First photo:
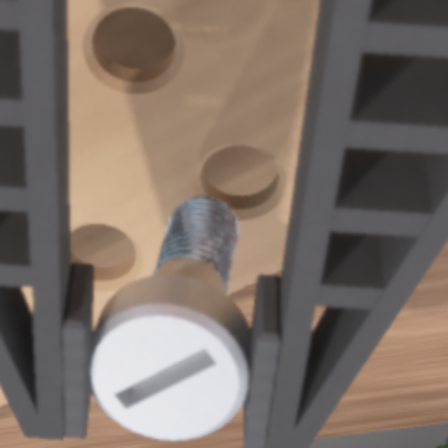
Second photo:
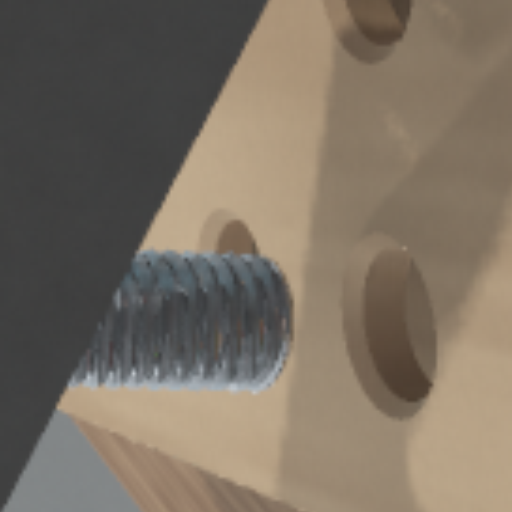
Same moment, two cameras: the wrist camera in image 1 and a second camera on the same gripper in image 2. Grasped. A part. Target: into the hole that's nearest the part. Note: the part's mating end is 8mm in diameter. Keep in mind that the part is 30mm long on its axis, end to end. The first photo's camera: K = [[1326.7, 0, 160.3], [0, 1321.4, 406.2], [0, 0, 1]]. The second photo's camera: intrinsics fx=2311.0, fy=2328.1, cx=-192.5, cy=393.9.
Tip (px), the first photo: [204, 226]
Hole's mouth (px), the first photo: [239, 182]
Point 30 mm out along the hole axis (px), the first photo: [230, 367]
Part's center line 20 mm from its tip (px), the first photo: [179, 321]
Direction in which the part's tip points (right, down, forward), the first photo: [0.15, -0.58, 0.80]
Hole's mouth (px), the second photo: [387, 327]
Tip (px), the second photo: [262, 323]
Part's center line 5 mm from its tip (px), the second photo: [184, 320]
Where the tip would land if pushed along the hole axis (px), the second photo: [351, 309]
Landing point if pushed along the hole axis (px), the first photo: [206, 195]

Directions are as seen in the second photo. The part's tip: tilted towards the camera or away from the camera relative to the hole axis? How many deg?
Away, 4.0°

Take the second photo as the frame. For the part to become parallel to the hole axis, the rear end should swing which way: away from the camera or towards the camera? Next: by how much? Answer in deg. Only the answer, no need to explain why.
Away, 4.0°

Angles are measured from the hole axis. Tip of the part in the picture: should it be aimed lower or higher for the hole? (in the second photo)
higher

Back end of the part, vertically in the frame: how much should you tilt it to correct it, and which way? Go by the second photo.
9.9°, down

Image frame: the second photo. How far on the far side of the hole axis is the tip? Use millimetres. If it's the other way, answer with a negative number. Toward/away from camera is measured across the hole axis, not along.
+3.9

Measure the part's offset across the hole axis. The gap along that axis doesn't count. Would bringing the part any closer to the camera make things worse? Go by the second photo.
No

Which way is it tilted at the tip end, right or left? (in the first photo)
right

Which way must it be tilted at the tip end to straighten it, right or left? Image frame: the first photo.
left
